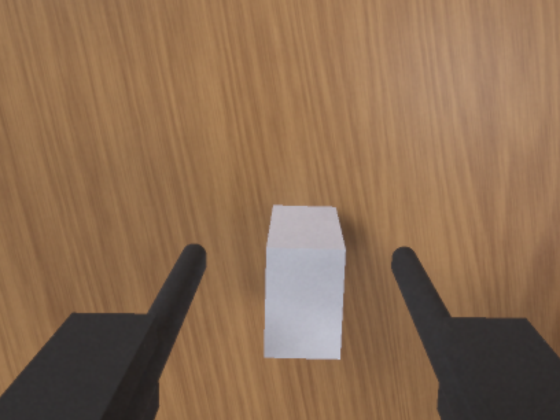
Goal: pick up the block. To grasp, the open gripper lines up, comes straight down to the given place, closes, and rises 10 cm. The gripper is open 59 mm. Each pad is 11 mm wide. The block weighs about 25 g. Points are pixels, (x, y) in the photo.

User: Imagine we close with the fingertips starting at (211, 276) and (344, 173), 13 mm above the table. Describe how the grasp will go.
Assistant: It slips out as the fingers close.
